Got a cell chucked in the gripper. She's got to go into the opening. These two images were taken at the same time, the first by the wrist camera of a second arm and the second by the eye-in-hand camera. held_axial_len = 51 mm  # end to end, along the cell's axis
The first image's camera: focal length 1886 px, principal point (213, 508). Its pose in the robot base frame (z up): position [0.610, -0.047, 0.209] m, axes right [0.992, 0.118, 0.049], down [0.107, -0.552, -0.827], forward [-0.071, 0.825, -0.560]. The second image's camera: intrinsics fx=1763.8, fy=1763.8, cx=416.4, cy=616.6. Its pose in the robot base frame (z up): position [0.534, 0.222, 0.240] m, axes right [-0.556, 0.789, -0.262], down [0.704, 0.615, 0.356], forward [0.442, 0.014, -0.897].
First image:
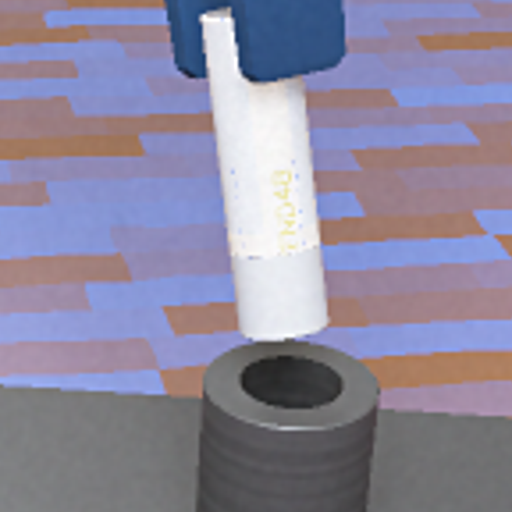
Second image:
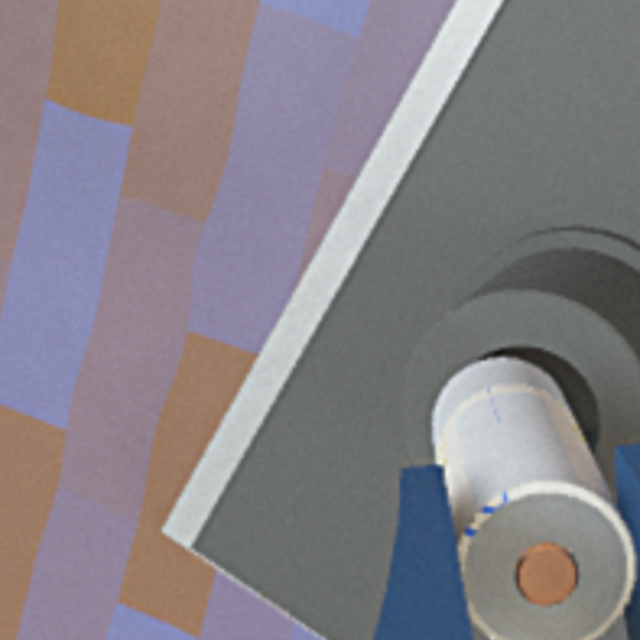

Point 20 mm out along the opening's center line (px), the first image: (300, 272)
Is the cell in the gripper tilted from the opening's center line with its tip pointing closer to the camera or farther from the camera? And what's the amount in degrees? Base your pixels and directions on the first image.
Closer, 13 degrees
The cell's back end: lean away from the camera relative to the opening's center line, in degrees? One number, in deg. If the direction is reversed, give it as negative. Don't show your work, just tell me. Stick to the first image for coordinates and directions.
13
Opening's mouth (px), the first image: (291, 382)
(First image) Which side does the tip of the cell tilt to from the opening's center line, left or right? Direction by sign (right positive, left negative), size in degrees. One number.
11
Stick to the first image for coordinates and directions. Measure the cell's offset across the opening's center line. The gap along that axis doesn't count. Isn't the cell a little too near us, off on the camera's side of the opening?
Yes
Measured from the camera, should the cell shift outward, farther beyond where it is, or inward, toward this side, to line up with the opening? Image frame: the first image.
Outward
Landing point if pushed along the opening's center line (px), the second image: (521, 399)
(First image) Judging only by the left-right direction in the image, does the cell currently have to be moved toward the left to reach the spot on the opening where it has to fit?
No
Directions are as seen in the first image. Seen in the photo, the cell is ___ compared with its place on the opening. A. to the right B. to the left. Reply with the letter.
B
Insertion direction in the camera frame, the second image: [0.26, -0.36, 0.90]
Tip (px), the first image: (284, 329)
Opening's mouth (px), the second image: (523, 421)
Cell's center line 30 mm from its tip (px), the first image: (262, 141)
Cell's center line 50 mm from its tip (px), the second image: (545, 571)
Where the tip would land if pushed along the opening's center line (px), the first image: (279, 385)
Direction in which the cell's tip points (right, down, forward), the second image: [-0.03, -0.33, 0.94]
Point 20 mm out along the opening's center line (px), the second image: (482, 472)
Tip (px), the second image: (500, 424)
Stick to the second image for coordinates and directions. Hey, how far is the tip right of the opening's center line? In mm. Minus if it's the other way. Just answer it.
-0.3
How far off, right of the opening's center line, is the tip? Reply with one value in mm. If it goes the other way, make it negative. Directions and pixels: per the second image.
-0.3
